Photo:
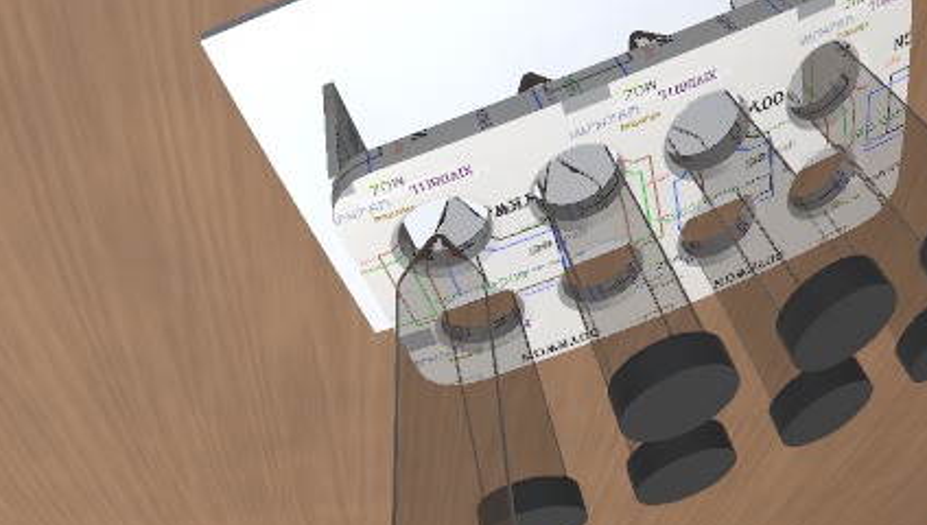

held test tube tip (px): x=438, y=241
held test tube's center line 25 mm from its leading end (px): x=443, y=319
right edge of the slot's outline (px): x=494, y=227
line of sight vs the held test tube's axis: 37 degrees

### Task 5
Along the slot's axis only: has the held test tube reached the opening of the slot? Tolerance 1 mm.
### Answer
yes
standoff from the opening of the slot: 0.0005 m
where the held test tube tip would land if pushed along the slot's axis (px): x=437, y=240
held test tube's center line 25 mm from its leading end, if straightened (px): x=457, y=328

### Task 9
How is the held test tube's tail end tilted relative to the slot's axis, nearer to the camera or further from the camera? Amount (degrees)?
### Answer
nearer, 8 degrees

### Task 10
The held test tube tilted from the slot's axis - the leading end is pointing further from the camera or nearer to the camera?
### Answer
further

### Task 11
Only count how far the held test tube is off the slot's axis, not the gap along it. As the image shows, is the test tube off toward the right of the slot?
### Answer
No

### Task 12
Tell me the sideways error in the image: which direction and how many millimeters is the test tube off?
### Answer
Left, 2.0 mm

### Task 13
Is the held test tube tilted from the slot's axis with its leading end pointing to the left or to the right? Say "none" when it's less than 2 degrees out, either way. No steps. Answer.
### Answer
right
